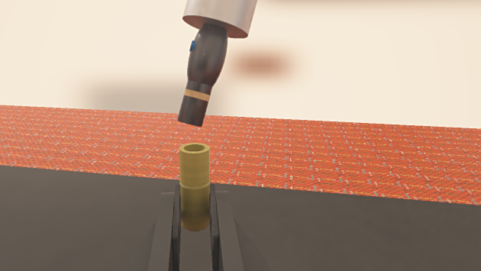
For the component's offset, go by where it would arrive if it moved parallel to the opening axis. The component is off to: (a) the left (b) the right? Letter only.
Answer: a

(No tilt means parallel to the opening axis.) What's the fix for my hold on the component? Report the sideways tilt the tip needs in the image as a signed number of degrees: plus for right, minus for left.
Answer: 16°

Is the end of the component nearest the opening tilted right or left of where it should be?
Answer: left

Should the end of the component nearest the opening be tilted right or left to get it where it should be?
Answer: right

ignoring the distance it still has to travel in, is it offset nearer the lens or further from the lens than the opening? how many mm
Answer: nearer the lens, 23.0 mm

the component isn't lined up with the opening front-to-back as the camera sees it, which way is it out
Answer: forward, toward the camera

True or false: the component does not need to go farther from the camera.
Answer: False

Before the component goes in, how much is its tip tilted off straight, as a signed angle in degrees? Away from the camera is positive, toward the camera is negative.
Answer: -13°

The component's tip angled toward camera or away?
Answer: toward
